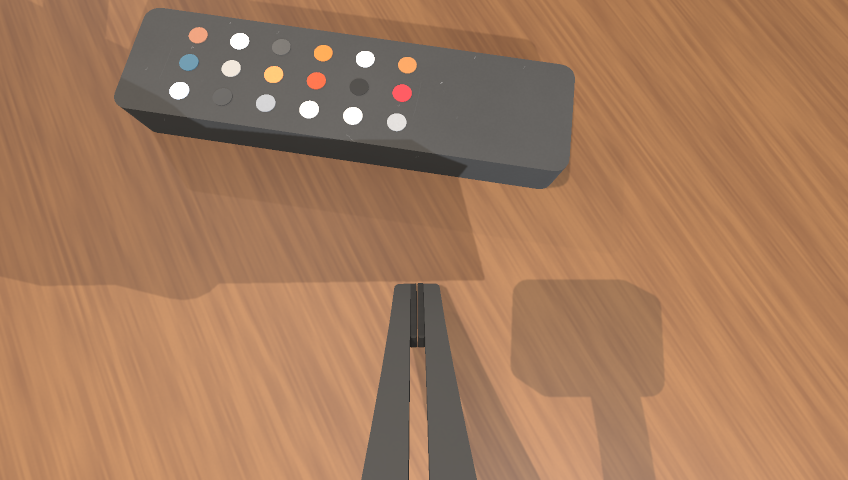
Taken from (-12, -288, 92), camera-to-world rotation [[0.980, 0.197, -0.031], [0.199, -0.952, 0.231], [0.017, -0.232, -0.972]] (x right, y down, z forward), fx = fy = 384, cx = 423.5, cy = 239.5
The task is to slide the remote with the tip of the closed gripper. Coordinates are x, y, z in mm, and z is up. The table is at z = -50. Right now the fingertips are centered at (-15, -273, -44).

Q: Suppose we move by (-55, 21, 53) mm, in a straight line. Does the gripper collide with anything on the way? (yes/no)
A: no
